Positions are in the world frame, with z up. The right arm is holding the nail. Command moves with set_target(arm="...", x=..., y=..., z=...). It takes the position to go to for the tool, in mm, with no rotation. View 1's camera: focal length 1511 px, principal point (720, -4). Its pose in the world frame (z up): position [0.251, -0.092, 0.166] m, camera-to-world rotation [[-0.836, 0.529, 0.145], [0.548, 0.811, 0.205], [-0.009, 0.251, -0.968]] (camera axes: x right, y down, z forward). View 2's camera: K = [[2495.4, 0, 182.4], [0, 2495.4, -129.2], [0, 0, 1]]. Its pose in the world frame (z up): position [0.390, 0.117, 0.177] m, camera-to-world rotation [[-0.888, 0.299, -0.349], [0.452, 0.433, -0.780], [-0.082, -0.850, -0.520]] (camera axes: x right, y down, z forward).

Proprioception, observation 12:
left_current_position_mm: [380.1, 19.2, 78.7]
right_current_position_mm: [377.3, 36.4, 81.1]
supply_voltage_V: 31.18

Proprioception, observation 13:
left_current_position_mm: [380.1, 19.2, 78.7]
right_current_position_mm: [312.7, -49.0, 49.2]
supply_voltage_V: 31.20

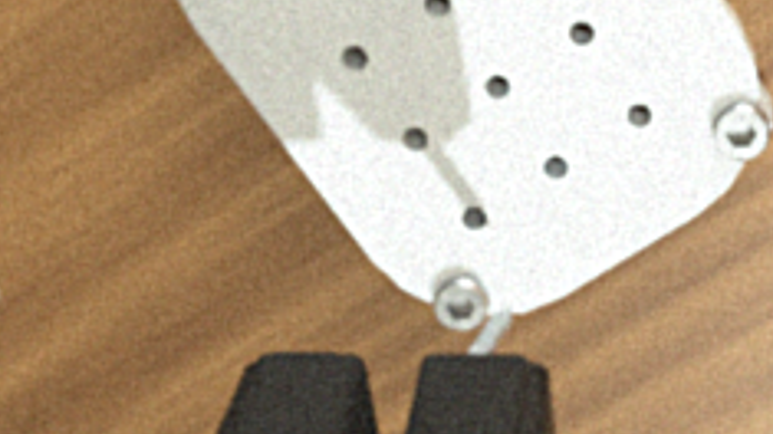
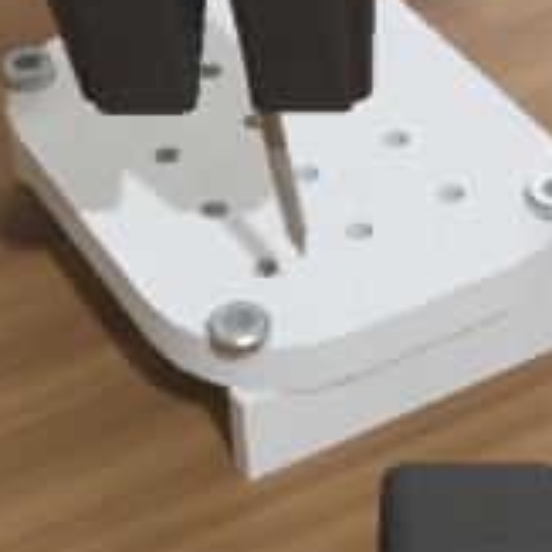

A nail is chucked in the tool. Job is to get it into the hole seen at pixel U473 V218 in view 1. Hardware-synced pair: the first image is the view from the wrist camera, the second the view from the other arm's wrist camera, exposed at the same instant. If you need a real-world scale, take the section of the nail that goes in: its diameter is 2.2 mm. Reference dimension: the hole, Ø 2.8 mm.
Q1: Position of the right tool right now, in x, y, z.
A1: [312.7, -49.0, 49.2]
